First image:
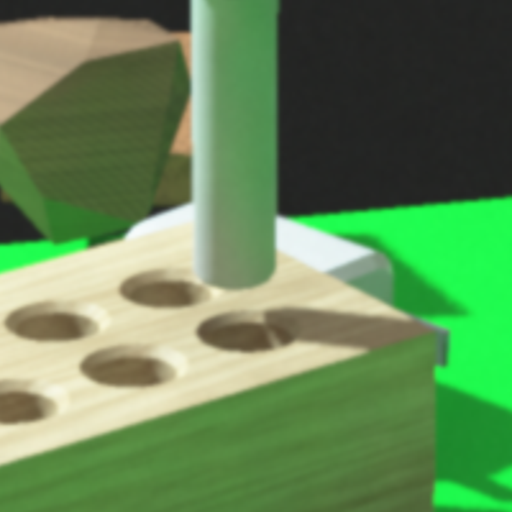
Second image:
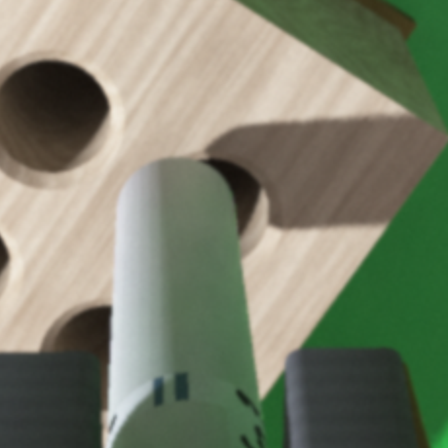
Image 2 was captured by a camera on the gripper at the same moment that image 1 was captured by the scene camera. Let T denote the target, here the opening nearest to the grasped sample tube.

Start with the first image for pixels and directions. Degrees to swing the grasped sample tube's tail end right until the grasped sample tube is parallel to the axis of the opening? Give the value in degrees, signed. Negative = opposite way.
-1
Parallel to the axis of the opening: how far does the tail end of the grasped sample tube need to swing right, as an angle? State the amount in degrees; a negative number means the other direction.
-1
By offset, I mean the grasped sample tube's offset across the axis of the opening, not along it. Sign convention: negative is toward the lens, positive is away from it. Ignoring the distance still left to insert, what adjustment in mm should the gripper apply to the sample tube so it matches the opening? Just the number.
-5.1
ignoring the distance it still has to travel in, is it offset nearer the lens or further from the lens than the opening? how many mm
further from the lens, 5.1 mm
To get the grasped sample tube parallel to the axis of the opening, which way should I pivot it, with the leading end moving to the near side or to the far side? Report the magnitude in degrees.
Near side, 2°
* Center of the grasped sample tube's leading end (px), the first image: [234, 274]
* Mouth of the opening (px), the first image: [249, 331]
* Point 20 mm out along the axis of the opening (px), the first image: [247, 203]
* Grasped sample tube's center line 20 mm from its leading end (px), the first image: [234, 148]
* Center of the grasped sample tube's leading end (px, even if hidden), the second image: [175, 207]
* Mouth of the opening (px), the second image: [210, 218]
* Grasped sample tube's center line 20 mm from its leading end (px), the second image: [179, 295]
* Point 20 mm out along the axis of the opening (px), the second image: [213, 298]
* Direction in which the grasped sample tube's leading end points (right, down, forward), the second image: [-0.04, -0.24, 0.97]
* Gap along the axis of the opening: 6.8 mm
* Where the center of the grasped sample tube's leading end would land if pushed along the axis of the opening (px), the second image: [175, 184]
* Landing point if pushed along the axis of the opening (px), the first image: [235, 317]
